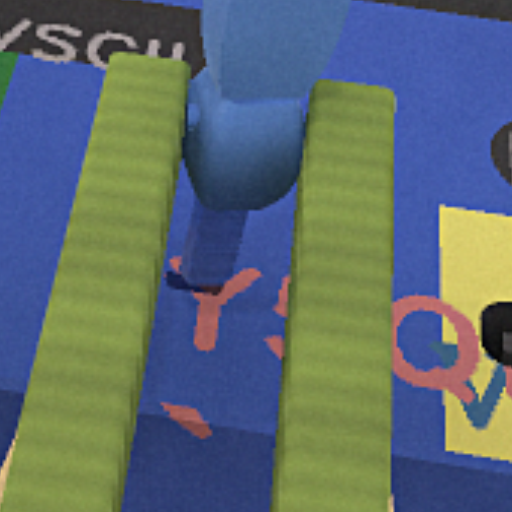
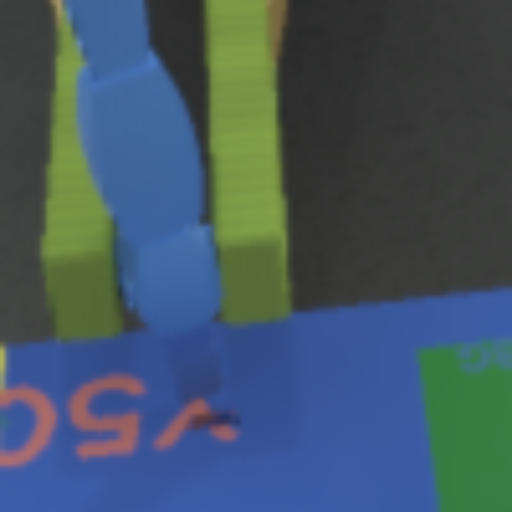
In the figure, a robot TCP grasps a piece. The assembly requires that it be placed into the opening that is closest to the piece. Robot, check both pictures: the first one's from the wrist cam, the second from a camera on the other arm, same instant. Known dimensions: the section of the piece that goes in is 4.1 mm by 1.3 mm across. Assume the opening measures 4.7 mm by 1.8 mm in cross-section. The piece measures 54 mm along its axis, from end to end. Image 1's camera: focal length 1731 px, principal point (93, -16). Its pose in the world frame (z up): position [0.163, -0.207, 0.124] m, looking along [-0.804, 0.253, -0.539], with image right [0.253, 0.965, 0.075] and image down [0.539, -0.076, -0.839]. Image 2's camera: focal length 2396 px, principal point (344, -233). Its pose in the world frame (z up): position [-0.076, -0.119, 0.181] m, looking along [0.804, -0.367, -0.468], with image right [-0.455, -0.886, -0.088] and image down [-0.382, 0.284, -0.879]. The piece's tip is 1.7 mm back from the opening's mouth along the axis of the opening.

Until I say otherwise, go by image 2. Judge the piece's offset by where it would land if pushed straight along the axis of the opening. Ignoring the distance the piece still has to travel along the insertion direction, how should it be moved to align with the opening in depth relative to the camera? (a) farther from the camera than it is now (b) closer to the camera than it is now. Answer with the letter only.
b
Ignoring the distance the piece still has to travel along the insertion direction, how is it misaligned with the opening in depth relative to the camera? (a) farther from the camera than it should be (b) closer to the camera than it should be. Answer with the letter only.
a
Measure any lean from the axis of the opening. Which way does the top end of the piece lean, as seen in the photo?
Left
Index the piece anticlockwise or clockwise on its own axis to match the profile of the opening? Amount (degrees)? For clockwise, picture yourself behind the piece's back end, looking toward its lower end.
20° clockwise
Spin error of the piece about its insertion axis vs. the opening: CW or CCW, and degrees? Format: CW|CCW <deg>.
CCW 20
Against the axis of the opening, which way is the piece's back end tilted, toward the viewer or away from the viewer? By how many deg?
1° away
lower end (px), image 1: (205, 280)
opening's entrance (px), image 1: (194, 283)
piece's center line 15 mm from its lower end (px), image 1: (244, 121)
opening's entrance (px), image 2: (212, 420)
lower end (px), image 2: (200, 395)
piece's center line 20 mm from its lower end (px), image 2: (155, 210)
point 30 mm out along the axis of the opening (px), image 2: (169, 137)
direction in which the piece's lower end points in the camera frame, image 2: [0.16, 0.88, 0.45]
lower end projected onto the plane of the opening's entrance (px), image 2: (202, 410)
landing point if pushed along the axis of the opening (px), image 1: (203, 297)
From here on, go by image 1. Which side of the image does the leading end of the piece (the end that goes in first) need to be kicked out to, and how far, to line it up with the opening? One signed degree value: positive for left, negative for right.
-4°
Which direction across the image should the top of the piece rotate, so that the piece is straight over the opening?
Left
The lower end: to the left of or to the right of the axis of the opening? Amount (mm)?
0.8 mm right
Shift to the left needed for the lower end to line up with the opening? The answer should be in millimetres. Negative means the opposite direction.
0.8
